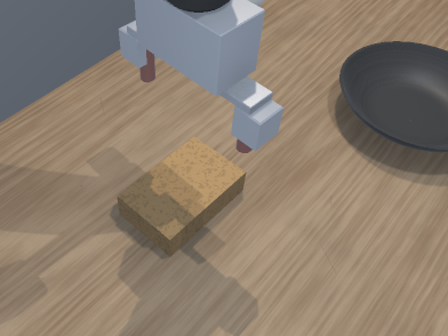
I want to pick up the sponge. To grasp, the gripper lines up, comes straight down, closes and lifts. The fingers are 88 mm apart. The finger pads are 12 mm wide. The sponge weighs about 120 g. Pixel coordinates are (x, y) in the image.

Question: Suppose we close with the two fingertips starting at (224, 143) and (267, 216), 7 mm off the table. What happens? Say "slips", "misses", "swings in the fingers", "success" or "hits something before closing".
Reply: slips
